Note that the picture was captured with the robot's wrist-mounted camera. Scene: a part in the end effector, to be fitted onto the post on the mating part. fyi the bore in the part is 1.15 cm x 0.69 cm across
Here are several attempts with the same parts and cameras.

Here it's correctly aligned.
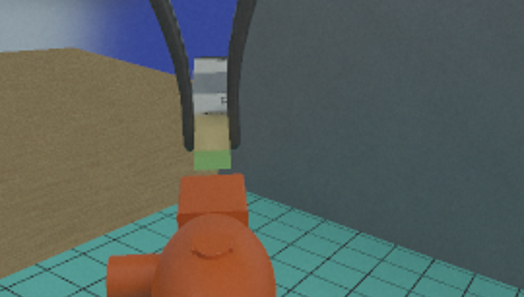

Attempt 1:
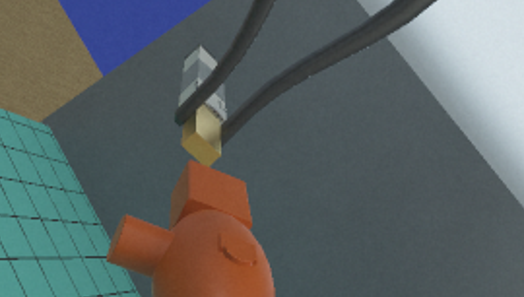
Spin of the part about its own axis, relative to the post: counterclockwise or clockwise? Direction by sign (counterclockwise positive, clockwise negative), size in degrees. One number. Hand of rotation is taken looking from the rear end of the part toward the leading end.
+20
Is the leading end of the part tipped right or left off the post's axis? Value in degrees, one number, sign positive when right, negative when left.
-1
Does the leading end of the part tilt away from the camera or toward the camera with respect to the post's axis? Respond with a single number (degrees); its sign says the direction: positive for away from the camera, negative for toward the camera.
-2
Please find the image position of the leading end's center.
(208, 188)
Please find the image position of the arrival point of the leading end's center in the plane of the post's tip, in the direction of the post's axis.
(208, 150)

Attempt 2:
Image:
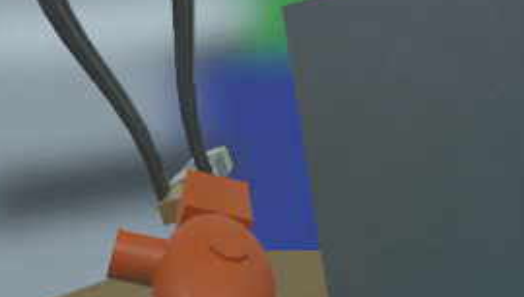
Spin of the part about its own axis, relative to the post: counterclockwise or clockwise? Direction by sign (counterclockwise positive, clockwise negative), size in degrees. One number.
-35
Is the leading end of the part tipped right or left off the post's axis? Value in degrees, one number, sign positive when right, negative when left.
-6
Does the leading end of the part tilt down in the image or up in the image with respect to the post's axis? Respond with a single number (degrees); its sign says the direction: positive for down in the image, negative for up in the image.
-15
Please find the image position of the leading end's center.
(212, 195)
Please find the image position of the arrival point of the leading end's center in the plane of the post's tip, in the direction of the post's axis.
(218, 185)

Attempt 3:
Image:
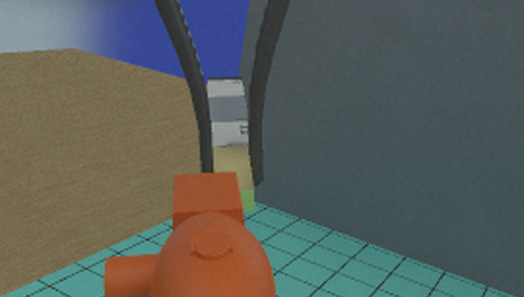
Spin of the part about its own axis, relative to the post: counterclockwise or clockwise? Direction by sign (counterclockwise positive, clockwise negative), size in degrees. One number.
0
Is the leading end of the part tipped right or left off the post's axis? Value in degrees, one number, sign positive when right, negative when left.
-2
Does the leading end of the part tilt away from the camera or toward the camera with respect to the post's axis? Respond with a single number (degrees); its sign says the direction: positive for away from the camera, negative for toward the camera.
-1
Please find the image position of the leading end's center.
(205, 192)
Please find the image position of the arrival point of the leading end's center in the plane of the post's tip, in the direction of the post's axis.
(206, 184)

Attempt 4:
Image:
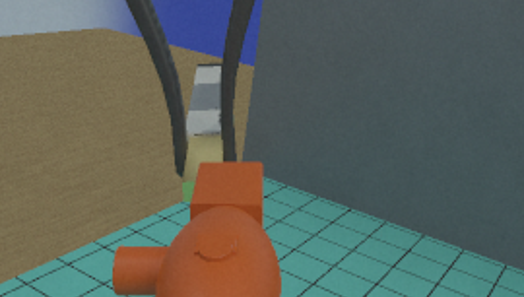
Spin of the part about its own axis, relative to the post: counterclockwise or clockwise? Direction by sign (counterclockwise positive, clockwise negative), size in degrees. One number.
-2
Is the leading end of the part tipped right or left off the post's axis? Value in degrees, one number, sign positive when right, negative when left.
+3
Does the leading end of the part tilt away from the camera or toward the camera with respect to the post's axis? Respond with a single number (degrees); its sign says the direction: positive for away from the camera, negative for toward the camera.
-3
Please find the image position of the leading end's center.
(231, 181)
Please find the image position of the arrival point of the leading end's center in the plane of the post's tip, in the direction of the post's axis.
(231, 166)
